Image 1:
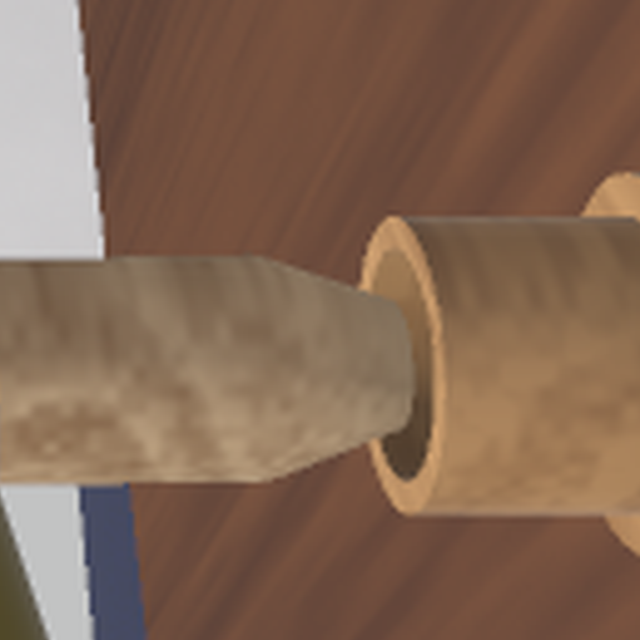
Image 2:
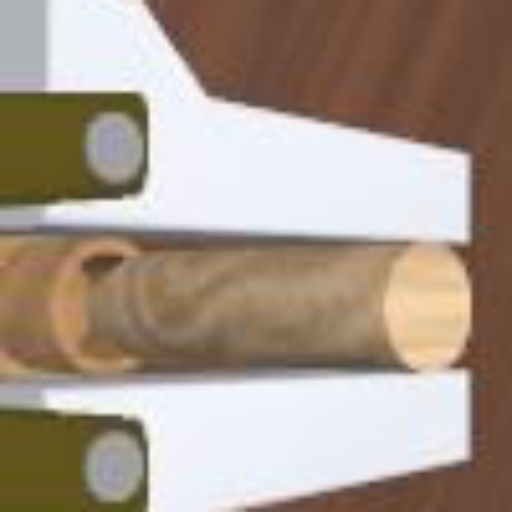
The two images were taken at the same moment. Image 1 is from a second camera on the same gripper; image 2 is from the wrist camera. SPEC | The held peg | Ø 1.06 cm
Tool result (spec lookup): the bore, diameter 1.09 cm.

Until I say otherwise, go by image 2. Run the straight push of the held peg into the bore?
Yes. It's lined up and straight, so slide it straight in.
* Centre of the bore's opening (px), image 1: [399, 364]
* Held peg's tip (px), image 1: [394, 364]
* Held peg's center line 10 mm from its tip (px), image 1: [181, 368]
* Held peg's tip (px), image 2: [109, 307]
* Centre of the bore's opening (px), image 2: [108, 307]
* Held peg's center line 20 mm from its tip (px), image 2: [243, 307]
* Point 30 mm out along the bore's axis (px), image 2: [320, 313]
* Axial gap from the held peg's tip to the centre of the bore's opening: 0.2 mm
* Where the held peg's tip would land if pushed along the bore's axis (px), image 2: [108, 307]
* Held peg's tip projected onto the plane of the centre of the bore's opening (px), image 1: [399, 364]
